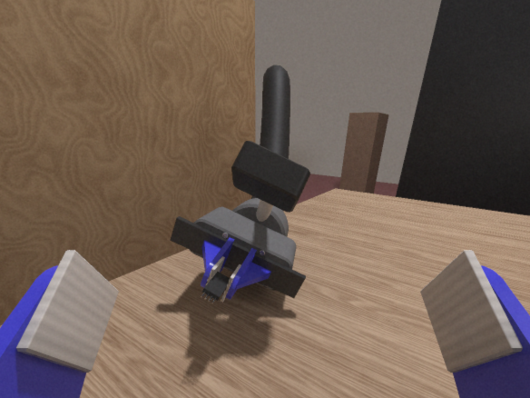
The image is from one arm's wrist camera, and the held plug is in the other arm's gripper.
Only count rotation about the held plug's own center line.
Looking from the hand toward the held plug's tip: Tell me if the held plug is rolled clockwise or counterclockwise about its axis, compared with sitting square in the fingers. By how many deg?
5.8 degrees counterclockwise
